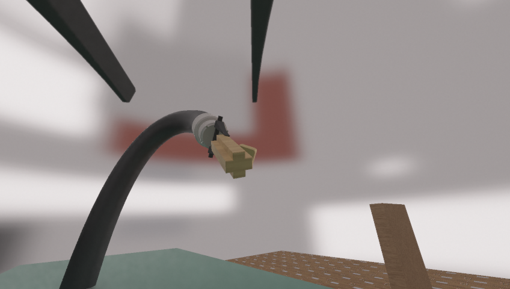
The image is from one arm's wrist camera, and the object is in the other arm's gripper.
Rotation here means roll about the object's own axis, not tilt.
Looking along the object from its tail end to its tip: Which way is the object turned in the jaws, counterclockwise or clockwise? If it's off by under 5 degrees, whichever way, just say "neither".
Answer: clockwise
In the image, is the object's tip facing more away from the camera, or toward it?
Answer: toward
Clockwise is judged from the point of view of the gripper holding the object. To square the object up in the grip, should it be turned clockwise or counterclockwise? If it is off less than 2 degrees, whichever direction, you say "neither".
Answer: counterclockwise
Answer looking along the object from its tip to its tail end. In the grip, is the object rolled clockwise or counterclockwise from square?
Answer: counterclockwise
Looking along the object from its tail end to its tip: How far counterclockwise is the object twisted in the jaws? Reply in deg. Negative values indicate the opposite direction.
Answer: -17.1
